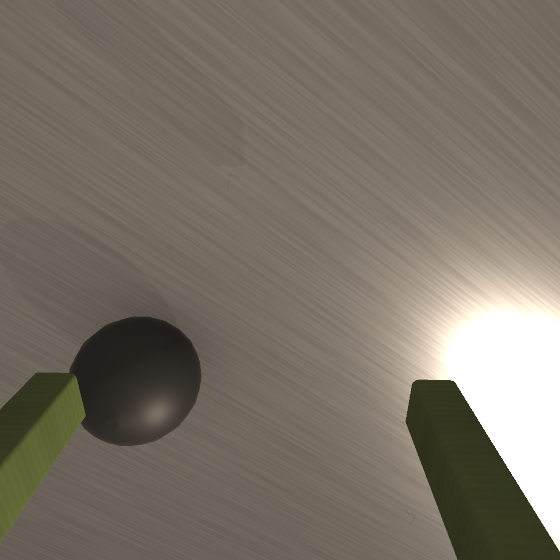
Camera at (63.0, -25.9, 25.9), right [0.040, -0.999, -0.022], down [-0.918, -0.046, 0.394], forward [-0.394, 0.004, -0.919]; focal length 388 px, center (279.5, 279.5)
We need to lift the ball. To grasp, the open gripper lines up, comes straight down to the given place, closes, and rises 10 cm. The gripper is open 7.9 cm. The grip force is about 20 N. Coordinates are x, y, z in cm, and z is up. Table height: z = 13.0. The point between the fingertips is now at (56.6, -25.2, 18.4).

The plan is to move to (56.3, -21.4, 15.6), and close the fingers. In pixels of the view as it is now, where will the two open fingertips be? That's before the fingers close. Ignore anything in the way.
(9, 338) and (260, 343)

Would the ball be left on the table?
Yes
